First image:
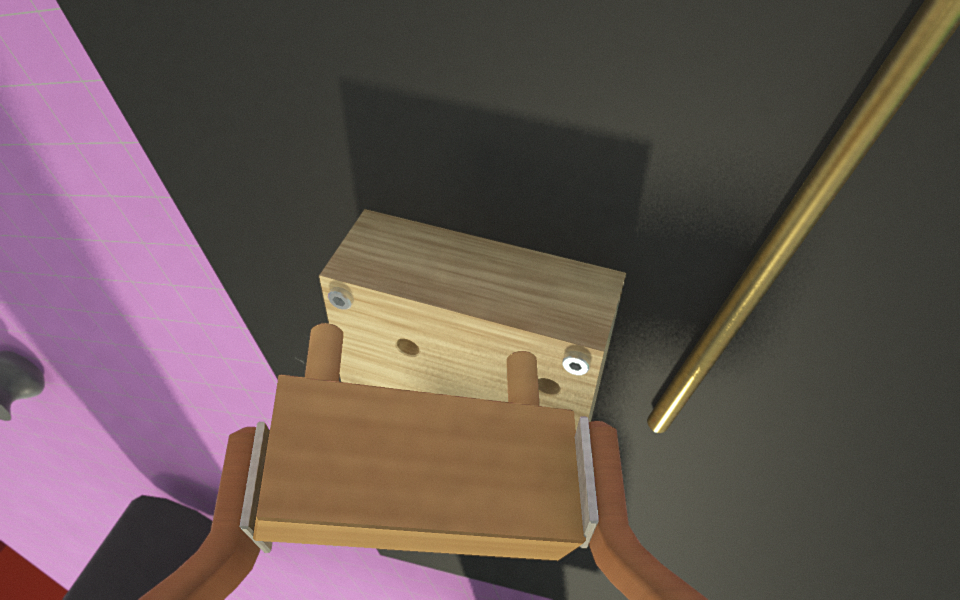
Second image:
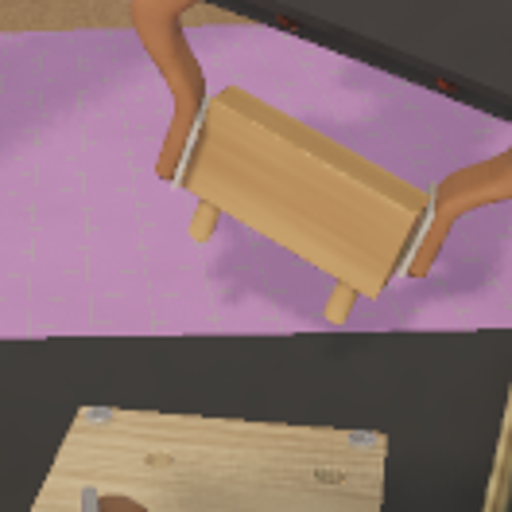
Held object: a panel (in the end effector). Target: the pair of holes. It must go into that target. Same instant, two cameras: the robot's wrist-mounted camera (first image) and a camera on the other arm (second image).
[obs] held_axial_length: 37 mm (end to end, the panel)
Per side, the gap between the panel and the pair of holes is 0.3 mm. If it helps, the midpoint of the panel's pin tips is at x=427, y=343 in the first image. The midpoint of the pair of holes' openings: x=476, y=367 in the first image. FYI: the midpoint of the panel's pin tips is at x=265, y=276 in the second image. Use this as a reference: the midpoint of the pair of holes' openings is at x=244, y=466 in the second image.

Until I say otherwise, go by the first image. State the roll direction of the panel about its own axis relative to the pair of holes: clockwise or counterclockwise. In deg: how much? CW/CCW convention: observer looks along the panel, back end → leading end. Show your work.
Across its leading end, its midline runs from x=312, y=327 to x=534, y=358
Matched to the pair of holes, that would run from x=313, y=345 to x=542, y=342
So it's rolled about 17° clockwise
Answer: clockwise, 17 degrees

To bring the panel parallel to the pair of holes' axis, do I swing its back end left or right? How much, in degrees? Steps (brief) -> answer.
Leading end at x=427, y=343
30 mm back along its center line: x=423, y=499
If it were straight, that would be at x=360, y=479
The difference has a component of 65.7 px right
At about 6.07 px/mm, that's 65.7 / 6.07 = 10.8 mm
Its back end leans asin(10.8 / 30) = 21° that way, so its leading end points left
Answer: left, 21 degrees

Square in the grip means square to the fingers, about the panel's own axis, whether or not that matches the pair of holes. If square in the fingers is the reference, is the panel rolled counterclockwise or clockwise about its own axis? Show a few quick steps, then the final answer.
Across its leading end, its midline runs from x=312, y=327 to x=534, y=358
Square in the fingers, that would run from x=313, y=345 to x=542, y=342
So it's rolled about 17° clockwise
Answer: clockwise

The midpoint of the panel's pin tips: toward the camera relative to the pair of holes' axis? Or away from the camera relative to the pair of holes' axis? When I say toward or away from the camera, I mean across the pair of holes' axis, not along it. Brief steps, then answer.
The first image: leading end at x=427, y=343, pair of holes at x=476, y=367
The second image: leading end at x=265, y=276, pair of holes at x=244, y=466
Let g be the gap along the axis, d the offset away from the first image's camera, and s the offset to the right in the first image
s ≈ -11.6 mm
In the first image it looks -0.5 mm out along the axis: 0.82 g + 0.57 d + 0.02 s = -0.5
In the second image it looks 44.3 mm out along the axis: 0.84 g - 0.5 d - 0.2 s = 44.3
Solving: g = 26.8 mm, d = -39.0 mm
Answer: toward

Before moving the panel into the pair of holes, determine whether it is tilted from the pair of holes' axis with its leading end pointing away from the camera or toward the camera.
toward

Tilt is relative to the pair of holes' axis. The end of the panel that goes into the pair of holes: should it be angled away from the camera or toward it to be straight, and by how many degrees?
Away from the camera, 4°
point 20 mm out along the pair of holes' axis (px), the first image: x=448, y=431
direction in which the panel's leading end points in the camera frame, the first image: [-0.01, -0.83, 0.55]
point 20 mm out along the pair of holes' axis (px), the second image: x=247, y=385
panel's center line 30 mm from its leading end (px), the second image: x=310, y=172
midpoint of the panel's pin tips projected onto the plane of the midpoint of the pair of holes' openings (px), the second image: x=262, y=377
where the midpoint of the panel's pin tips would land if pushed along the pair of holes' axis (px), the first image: x=474, y=251

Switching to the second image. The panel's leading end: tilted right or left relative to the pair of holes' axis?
left

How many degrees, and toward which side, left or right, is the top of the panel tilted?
18 degrees, right
